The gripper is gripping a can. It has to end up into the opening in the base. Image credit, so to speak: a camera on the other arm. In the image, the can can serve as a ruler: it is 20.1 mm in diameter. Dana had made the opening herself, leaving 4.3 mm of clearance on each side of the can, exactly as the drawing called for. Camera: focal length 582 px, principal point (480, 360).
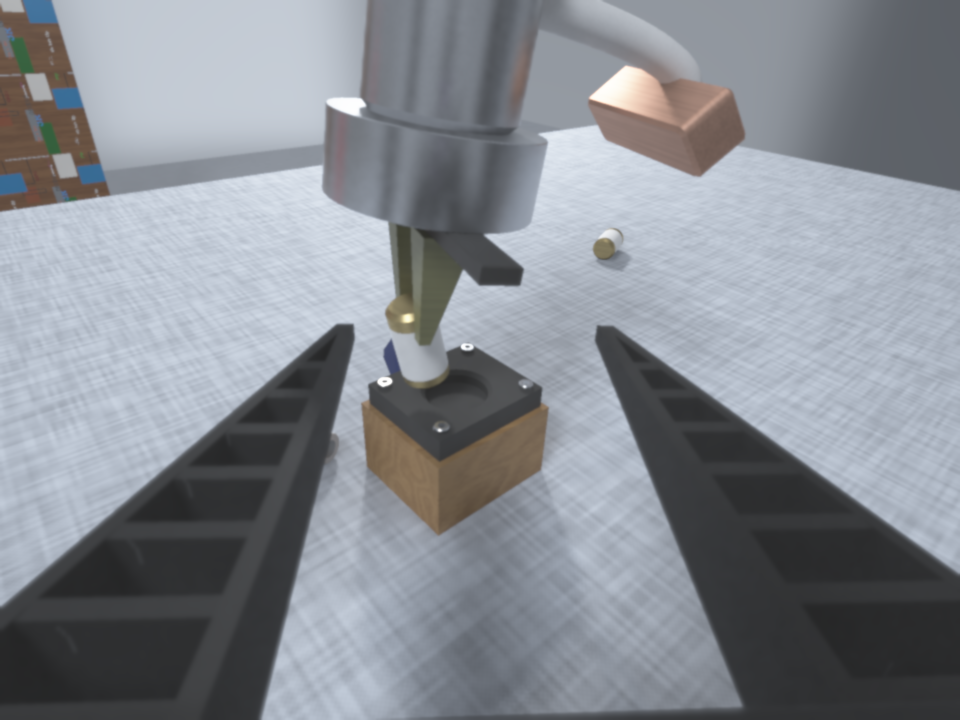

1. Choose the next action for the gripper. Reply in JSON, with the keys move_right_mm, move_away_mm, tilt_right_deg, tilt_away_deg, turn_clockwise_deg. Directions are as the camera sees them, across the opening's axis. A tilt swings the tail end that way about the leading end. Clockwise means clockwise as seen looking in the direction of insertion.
{"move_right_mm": 12.9, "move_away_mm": 4.7, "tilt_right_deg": 11, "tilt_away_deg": 5, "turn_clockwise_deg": 0}
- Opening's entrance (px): (456, 388)
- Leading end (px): (427, 376)
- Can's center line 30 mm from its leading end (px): (412, 319)
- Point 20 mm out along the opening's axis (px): (457, 350)
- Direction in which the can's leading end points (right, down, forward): [0.14, 0.78, 0.61]
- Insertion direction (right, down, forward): [-0.04, 0.85, 0.53]
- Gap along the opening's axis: 10.0 mm
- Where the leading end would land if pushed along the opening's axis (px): (427, 395)
